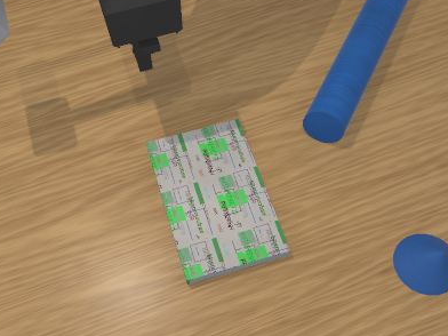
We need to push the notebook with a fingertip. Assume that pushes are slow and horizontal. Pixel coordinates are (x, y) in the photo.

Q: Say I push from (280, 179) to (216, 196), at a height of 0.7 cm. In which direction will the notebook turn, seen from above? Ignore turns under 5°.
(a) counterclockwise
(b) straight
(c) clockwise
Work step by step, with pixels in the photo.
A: In the photo, it goes mostly left.
The center of mass is at (214, 197).
The push's line passes through the center of mass.
Pushing left, through the center of mass, slides it with almost no turn.
Answer: b
